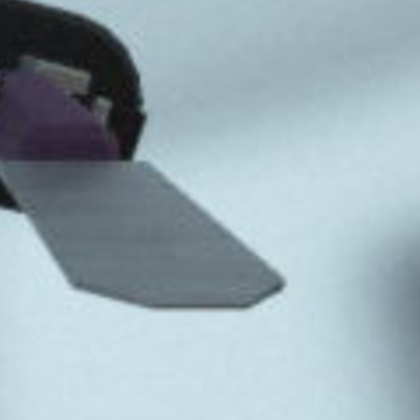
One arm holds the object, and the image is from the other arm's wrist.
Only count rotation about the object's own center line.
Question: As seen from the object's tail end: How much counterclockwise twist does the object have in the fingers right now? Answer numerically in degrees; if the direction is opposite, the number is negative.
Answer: -14
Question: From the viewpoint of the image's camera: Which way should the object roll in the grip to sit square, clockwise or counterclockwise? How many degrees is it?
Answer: 14° clockwise
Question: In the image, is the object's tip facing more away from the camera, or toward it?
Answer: toward
